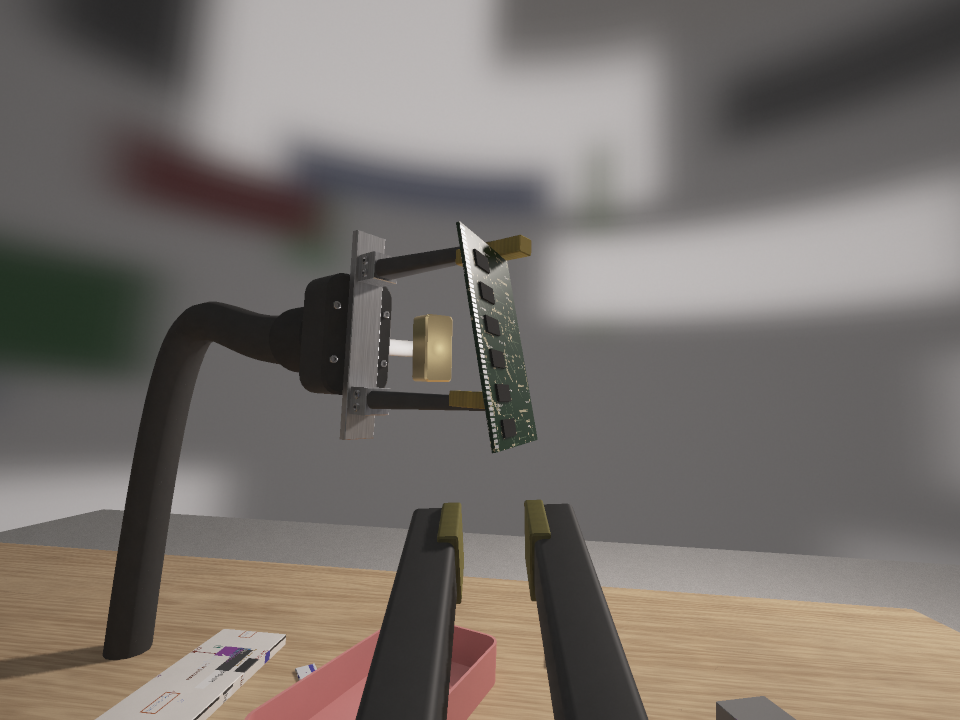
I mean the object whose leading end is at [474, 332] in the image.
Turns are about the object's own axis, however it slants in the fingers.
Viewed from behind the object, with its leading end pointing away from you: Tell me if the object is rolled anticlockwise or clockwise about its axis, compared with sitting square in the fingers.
clockwise
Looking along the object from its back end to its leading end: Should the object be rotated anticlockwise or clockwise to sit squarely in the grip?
anticlockwise
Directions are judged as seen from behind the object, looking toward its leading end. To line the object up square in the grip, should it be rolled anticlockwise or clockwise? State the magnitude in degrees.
12° anticlockwise
